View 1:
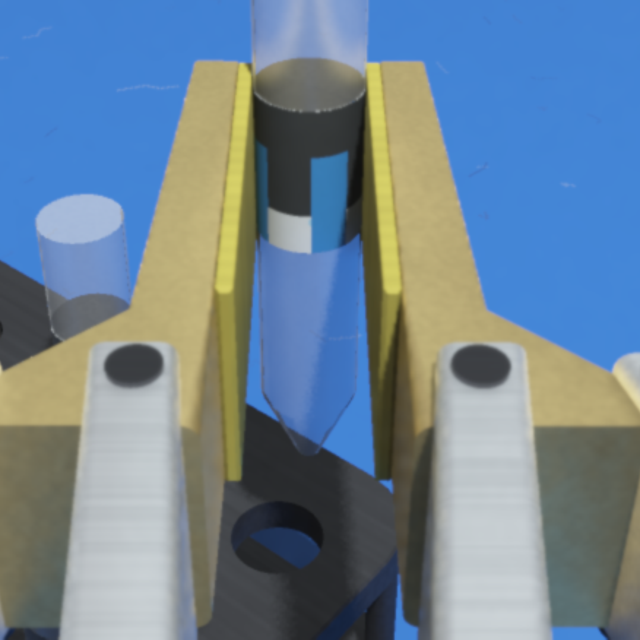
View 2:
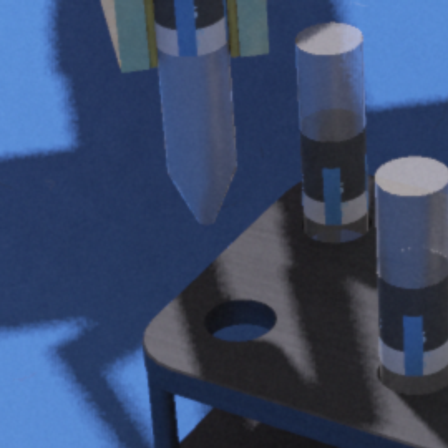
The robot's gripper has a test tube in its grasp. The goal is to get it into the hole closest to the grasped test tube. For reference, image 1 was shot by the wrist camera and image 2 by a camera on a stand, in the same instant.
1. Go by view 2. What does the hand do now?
Shift the test tube 5.0 mm right and 2.5 mm toward the camera. Then guide it straight in.
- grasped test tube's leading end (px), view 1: [308, 447]
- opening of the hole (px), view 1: [277, 536]
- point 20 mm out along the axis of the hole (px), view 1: [275, 440]
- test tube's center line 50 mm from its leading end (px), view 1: [309, 138]
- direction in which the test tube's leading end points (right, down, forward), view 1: [-0.01, 0.83, 0.56]
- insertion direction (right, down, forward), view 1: [-0.01, 0.83, 0.56]
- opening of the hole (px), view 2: [240, 320]
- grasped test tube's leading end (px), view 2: [206, 220]
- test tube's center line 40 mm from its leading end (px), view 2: [191, 29]
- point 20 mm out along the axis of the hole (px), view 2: [234, 232]
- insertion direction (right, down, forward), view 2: [0.12, 0.80, 0.59]
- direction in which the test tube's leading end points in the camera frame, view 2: [0.12, 0.80, 0.59]
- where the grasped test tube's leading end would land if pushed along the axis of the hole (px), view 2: [214, 314]
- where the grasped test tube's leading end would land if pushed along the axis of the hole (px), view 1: [308, 551]
